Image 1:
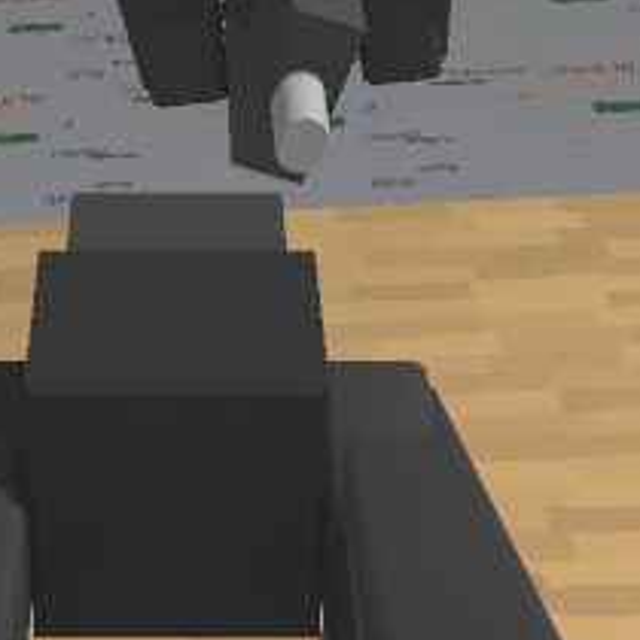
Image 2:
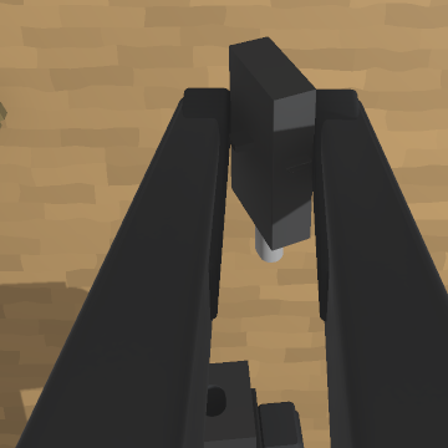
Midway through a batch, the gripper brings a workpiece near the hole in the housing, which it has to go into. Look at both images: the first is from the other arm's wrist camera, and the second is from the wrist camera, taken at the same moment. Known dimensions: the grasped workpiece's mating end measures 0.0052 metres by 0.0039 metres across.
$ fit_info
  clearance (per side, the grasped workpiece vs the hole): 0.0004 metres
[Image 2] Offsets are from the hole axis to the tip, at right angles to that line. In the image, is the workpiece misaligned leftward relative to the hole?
No
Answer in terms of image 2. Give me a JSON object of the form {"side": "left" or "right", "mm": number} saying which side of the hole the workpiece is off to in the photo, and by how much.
{"side": "right", "mm": 9.6}
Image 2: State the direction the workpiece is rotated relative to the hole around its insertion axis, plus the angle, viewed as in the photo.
counterclockwise, 19°
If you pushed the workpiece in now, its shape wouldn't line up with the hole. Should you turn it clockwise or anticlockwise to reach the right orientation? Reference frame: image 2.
Turn it clockwise.
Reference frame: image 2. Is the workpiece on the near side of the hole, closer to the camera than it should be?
No
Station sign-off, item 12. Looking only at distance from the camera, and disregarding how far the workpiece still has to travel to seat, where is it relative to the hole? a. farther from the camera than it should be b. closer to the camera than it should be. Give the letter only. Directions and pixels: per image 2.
a
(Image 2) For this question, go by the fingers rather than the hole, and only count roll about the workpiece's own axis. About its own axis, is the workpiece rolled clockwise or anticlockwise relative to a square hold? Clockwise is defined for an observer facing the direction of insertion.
Anticlockwise
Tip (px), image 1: x=302, y=145
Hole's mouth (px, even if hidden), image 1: x=176, y=290
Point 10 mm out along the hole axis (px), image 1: x=176, y=214
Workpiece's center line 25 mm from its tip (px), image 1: x=288, y=14
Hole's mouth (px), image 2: x=212, y=400
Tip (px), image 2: x=269, y=251
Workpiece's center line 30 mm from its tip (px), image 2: x=270, y=95
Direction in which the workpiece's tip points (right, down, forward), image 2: [0.00, 0.88, 0.47]
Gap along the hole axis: 28.7 mm
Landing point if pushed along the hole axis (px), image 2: x=267, y=372
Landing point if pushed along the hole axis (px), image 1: x=325, y=347
